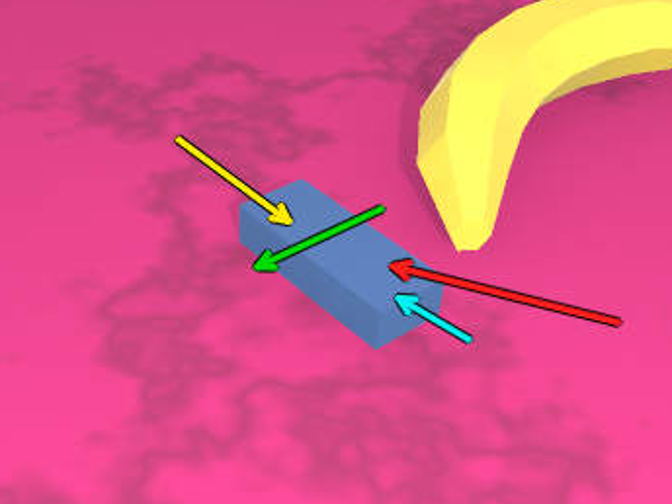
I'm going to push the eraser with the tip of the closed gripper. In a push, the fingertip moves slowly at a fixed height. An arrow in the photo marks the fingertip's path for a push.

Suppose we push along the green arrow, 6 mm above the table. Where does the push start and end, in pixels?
From (381, 208) to (257, 266)

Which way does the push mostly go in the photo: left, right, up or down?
left

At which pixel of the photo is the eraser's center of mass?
(336, 258)

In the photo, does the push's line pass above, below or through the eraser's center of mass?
Above it

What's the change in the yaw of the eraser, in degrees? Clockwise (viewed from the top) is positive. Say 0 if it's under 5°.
-58
